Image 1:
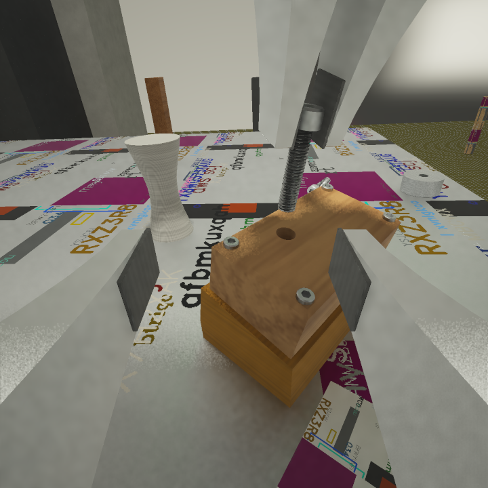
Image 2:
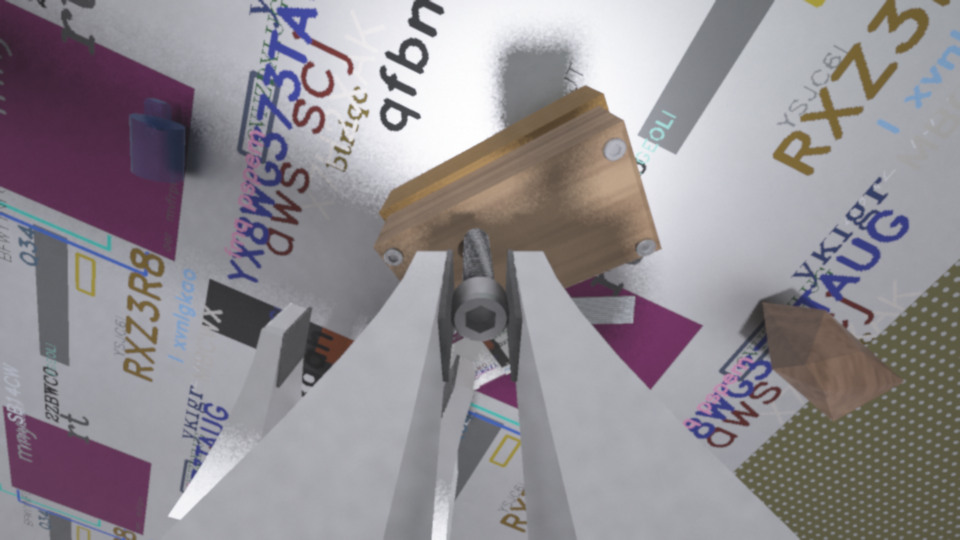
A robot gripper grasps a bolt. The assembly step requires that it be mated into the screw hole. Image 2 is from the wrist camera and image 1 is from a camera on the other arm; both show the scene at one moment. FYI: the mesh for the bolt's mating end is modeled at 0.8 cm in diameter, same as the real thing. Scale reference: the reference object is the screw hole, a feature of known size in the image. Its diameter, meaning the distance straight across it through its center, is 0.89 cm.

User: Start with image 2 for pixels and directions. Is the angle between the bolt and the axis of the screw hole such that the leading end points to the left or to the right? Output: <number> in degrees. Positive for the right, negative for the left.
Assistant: -1
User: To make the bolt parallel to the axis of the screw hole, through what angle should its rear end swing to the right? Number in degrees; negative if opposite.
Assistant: -1
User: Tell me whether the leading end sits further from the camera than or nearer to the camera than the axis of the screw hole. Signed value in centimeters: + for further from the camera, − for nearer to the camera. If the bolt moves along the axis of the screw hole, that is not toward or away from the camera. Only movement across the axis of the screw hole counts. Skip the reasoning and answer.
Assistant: -0.79
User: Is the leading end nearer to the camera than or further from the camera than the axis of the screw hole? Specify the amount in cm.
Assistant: Nearer, 0.79 cm
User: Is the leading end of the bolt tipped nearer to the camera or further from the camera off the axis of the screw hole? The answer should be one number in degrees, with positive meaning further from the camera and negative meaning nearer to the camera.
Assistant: 5
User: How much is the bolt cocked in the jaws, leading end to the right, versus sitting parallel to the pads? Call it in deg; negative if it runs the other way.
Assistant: -2
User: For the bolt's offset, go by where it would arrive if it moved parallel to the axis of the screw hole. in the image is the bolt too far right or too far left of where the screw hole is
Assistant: too far right
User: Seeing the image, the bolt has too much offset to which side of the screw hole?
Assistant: The right
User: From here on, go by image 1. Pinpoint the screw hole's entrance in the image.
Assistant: (286, 233)
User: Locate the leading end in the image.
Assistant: (286, 208)
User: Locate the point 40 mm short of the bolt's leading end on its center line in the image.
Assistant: (307, 111)
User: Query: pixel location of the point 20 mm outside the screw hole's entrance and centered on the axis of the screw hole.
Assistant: (296, 193)
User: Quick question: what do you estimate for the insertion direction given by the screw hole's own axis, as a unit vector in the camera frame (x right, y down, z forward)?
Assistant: [-0.11, 0.76, 0.64]
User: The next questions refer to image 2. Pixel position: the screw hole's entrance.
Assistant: (470, 249)
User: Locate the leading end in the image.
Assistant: (476, 239)
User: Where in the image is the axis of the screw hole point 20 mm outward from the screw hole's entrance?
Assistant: (469, 283)
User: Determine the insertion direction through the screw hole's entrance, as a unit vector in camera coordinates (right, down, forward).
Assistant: [-0.01, -0.54, 0.84]
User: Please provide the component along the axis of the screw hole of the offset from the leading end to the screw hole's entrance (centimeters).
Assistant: 0.77 cm
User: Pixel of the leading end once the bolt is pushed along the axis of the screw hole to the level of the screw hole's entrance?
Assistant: (476, 228)
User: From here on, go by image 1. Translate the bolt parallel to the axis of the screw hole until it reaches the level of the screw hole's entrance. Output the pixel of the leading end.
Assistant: (282, 222)
